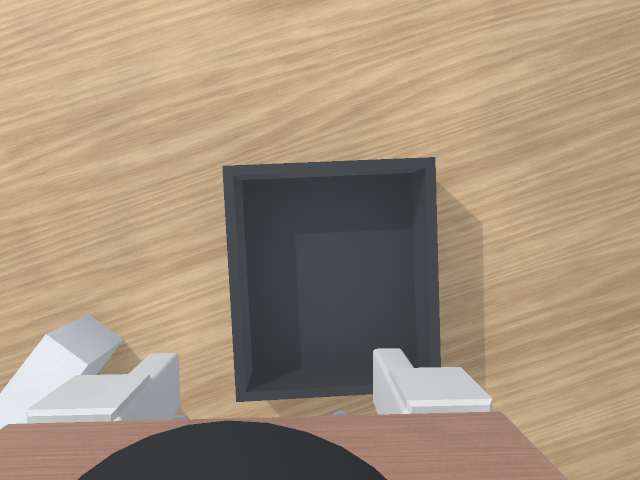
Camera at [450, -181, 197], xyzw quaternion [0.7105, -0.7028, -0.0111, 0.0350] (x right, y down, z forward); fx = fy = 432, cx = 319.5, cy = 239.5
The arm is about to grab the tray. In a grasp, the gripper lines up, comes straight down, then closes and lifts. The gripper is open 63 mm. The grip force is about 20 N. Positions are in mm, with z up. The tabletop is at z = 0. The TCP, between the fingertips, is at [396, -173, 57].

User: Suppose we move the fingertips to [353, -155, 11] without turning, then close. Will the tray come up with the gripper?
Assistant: No

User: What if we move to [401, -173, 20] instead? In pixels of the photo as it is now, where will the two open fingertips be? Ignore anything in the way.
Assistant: [206, 331] and [359, 328]

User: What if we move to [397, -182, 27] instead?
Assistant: [225, 348] and [383, 344]

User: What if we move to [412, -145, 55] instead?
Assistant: [97, 327] and [290, 324]

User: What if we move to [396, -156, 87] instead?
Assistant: [82, 425] and [327, 418]

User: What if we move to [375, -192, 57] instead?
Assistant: [240, 439] and [429, 434]

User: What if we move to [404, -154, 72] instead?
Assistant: [102, 372] and [318, 367]

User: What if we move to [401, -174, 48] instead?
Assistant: [190, 354] and [371, 350]
